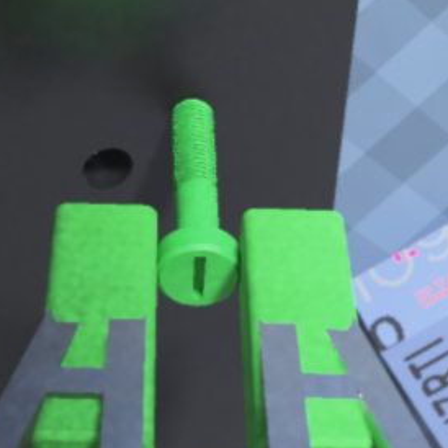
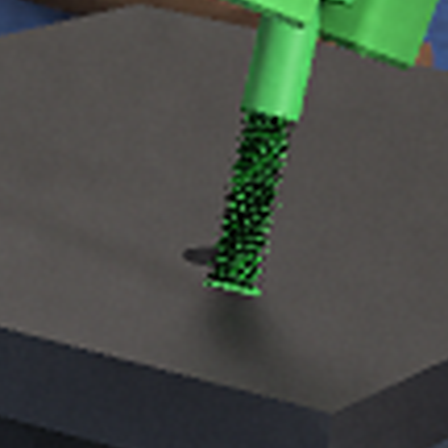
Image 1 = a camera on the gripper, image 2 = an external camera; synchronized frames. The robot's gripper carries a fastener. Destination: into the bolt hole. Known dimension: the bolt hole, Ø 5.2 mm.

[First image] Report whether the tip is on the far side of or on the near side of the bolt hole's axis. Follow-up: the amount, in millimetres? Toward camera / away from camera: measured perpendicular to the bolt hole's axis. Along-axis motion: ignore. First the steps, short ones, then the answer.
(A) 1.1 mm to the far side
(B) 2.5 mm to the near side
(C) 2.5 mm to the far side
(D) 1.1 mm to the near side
The first image: tip at [192, 114], bolt hole at [107, 169]
The second image: tip at [231, 290], bolt hole at [219, 257]
Let g be the gap along the axis, d the offset away from the first image's camera, and s the offset to the right in the first image
s ≈ 9.7 mm
In the first image it looks -1.7 mm out along the axis: 0.67 g + 0.74 d - 0.03 s = -1.7
In the second image it looks -2.0 mm out along the axis: 0.96 g + 0.04 d - 0.26 s = -2.0
Solving: g = 0.6 mm, d = -2.5 mm
Answer: B
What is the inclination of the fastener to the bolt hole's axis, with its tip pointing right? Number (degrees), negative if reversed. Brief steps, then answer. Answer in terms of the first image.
Tip at [192, 114]
20 mm back along its center line: [198, 258]
If it were straight, that would be at [260, 249]
The difference has a component of 59.9 px left
At about 11.3 px/mm, that's 59.9 / 11.3 = 5.3 mm
Its tail end leans asin(5.3 / 20) = 15° that way, so its tip points right
Answer: +15
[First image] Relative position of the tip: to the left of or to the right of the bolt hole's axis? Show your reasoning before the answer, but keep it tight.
Tip at [192, 114], bolt hole at [107, 169]
Gap along the axis ≈ 0.6 mm
Pushed straight in, it lands at [190, 110]
Its miss has a component of 99.8 px right
Scale that way ≈ 10.25 px/mm
Offset = 99.8 / 10.25 = 9.7 mm
Answer: Right
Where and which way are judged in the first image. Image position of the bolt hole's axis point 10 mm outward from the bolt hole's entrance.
[135, 235]
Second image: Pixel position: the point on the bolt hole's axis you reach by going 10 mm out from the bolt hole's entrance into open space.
[233, 115]
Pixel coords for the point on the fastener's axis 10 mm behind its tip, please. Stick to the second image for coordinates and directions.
[263, 140]
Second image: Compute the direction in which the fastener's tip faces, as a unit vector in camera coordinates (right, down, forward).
[-0.21, 0.98, -0.02]
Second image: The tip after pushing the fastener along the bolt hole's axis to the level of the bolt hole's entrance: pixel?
[230, 299]
